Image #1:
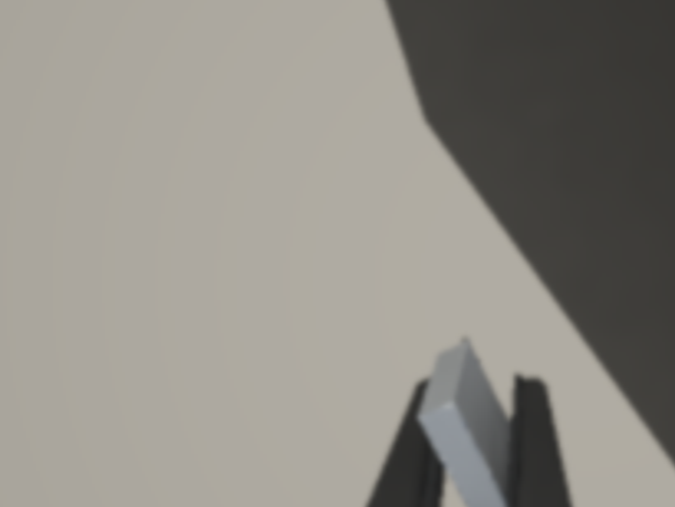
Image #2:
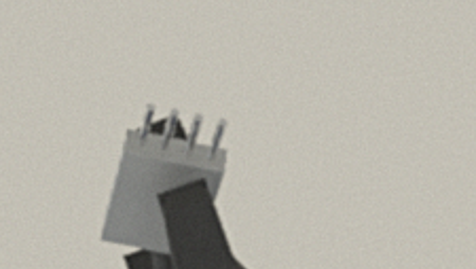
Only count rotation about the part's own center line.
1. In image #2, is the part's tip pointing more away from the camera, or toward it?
toward
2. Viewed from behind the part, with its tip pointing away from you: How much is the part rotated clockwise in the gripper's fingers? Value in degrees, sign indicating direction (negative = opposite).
-25
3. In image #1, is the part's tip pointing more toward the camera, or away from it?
away
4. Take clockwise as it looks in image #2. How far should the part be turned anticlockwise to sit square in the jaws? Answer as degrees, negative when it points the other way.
25
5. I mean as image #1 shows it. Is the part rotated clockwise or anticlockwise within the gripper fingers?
anticlockwise
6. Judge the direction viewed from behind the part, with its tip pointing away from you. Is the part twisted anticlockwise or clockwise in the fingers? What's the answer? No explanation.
anticlockwise
